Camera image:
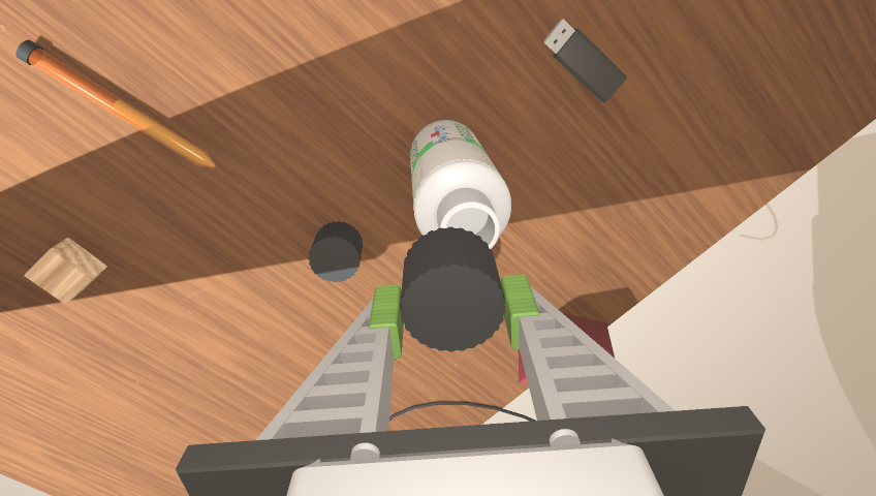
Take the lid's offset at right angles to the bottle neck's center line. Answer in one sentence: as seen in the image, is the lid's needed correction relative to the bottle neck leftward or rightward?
Its needed correction is rightward.
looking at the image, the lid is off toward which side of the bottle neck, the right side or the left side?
the left side
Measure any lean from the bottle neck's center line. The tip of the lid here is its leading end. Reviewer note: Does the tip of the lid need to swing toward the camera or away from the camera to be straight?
The tip needs to swing 2° away from the camera.
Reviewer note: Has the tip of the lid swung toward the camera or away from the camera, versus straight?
The tip has swung 2° toward the camera.
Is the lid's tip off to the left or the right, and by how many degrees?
The right, 3°
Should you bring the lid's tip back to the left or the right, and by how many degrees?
The left, 3°
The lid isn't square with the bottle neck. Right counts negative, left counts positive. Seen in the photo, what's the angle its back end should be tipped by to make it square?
-3°
